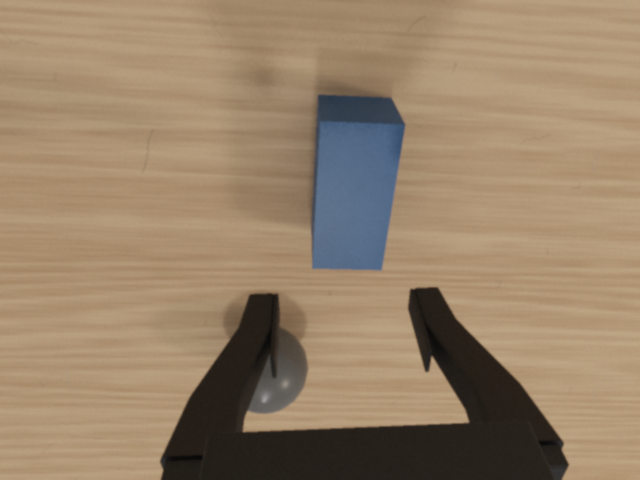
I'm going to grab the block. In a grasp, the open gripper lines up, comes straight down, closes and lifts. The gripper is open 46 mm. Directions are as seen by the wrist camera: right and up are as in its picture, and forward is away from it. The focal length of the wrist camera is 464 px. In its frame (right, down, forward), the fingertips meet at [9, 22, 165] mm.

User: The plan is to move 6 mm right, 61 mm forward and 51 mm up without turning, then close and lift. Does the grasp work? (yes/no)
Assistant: yes
